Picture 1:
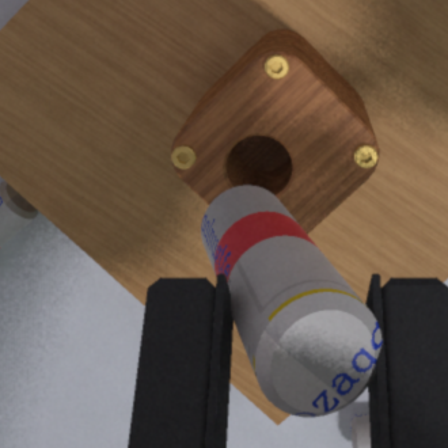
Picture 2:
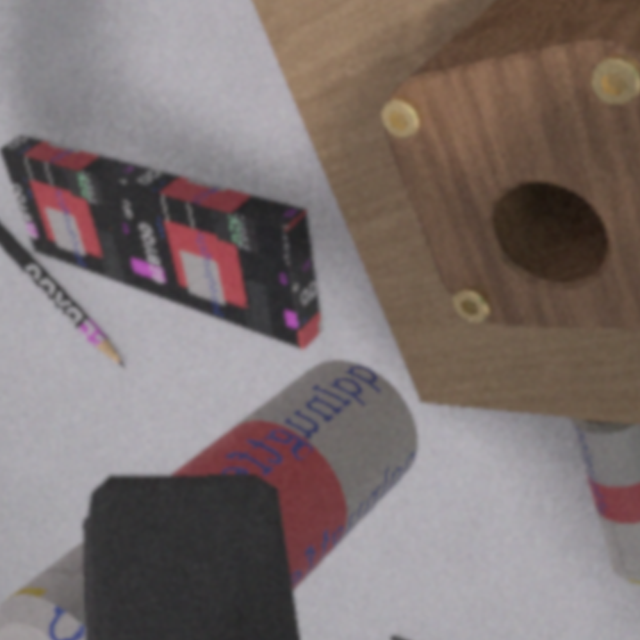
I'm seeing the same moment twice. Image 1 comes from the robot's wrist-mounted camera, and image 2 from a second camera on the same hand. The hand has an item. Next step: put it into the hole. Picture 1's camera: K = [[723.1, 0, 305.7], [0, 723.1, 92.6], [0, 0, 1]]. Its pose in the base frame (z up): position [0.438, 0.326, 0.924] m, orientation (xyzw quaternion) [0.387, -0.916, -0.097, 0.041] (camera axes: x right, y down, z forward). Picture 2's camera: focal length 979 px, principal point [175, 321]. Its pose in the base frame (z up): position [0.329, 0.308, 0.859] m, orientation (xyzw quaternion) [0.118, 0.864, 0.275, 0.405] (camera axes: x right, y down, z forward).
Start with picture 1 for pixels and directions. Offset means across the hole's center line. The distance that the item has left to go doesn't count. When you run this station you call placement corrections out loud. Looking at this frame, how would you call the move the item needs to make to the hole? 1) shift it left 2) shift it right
2

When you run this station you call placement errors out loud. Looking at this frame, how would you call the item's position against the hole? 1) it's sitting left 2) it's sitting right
1

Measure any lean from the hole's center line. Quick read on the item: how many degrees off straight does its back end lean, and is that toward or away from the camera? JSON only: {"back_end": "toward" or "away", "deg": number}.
{"back_end": "toward", "deg": 7}

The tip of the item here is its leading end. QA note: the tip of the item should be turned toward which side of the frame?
Right

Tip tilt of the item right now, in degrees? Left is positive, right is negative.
+15°

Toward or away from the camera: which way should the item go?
Away from the camera

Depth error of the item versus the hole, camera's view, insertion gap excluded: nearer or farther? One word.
nearer
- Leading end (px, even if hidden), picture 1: [243, 225]
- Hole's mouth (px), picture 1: [259, 168]
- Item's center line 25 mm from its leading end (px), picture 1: [271, 272]
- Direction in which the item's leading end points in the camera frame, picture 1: [-0.27, -0.14, 0.95]
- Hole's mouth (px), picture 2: [545, 236]
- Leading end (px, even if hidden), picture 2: [359, 418]
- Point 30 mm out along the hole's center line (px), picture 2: [446, 355]
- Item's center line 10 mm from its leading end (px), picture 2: [318, 455]
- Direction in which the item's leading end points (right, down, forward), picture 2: [0.61, -0.36, 0.70]
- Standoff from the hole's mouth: 46.4 mm
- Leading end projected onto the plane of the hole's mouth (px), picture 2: [526, 224]
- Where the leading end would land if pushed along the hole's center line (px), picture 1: [258, 156]
